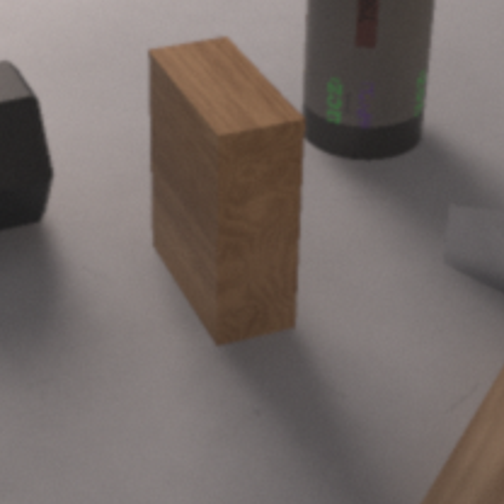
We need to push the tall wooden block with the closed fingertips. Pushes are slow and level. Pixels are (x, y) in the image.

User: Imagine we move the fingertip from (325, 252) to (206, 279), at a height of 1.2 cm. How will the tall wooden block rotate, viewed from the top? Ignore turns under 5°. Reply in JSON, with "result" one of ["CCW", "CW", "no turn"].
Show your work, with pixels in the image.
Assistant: In the image, it goes mostly left.
The center of mass is at (221, 188). Projected to the push's height, it's at (221, 255).
The push's line passes below the center of mass.
Pushing left, below the center of mass, turns it clockwise.
Answer: {"result": "CW"}
